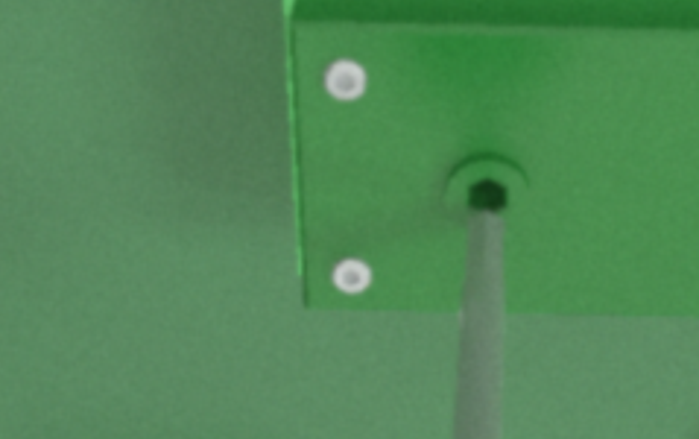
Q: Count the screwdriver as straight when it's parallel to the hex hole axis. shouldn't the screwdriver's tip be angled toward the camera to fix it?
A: no
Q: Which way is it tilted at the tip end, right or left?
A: right
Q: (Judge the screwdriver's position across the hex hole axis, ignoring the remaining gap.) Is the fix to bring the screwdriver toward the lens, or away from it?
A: Toward the lens, 2.2 mm.
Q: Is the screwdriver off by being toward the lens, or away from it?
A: Away from the lens, 2.2 mm.
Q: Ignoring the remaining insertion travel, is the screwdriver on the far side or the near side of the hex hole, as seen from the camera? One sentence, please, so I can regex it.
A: It is on the far side.
